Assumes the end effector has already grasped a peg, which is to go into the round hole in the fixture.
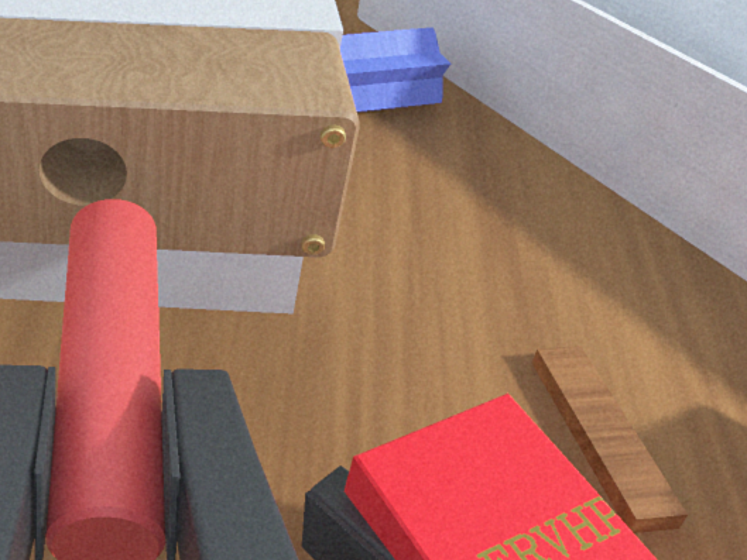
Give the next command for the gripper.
Tilt the peg's tail end 2 degrees to the left, pivoting on its tip. Shift the peg 8 mm to the left and 6 mm nearer to the camera. Then guide it straight in.
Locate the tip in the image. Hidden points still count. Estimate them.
(113, 228)
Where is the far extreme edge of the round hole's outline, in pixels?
(80, 205)
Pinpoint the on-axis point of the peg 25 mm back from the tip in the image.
(110, 320)
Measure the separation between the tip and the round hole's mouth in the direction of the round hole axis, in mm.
10
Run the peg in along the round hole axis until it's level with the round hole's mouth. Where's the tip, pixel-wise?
(115, 195)
